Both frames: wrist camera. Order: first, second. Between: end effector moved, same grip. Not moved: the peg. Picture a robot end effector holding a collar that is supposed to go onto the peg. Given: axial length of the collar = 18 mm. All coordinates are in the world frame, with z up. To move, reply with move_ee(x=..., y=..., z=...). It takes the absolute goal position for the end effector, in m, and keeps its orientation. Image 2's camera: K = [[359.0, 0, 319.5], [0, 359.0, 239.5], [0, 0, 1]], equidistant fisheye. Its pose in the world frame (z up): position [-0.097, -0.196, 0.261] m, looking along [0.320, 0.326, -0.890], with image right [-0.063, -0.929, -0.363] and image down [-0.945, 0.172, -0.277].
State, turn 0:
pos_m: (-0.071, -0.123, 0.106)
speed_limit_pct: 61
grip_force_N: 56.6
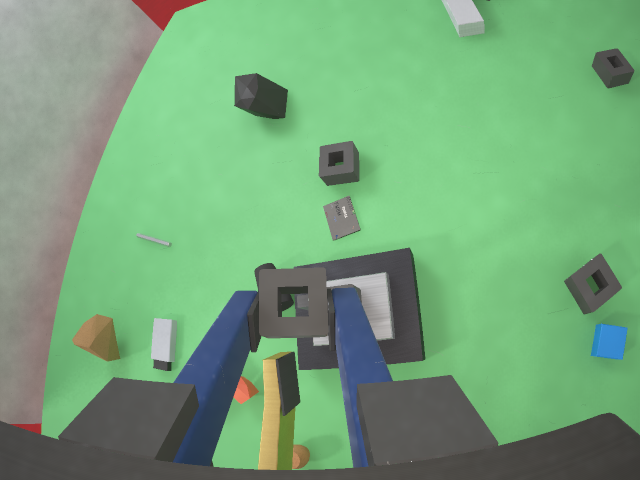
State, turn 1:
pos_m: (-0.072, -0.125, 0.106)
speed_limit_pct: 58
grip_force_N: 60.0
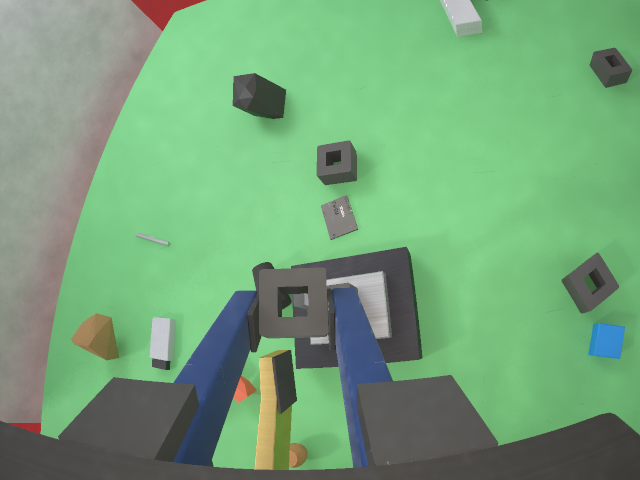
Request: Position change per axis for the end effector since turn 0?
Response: (-0.001, -0.002, 0.000)
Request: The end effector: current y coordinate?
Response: -0.125 m
